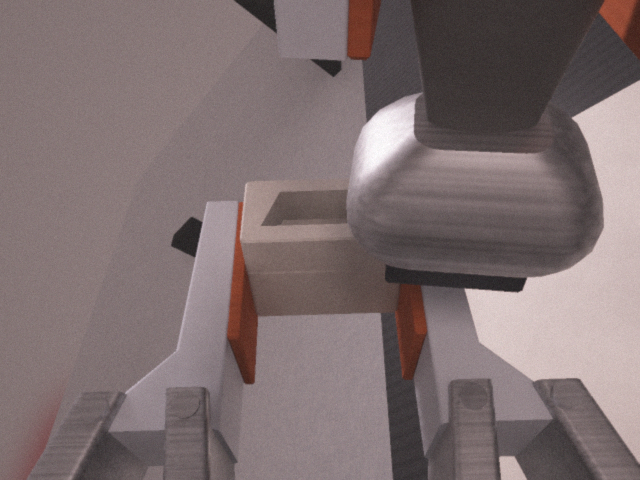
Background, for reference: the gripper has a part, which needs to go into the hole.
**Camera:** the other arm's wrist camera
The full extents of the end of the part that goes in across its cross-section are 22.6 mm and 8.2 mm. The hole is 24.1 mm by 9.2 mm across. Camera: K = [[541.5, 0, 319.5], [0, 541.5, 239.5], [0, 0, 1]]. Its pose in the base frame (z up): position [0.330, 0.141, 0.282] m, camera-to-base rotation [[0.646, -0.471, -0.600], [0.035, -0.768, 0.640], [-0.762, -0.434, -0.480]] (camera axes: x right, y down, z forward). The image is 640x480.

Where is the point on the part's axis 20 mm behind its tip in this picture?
(467, 186)
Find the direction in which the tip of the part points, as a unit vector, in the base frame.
[-0.72, -0.01, -0.69]
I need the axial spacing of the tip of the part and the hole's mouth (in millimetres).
1 mm
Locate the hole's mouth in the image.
(323, 206)
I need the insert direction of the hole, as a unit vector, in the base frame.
[-0.74, -0.02, -0.67]
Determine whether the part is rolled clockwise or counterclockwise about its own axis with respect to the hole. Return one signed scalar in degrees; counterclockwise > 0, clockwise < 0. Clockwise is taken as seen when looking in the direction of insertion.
-9
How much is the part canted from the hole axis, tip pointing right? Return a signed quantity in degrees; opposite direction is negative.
2
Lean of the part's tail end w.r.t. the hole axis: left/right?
Left
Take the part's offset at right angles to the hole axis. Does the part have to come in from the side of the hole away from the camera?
No
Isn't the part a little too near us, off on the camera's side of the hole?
Yes
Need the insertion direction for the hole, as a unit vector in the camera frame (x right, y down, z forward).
[0.03, 0.65, 0.76]
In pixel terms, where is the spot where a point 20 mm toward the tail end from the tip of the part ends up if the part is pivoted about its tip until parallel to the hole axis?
(472, 185)
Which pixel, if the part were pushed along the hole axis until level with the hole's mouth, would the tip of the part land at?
(451, 271)
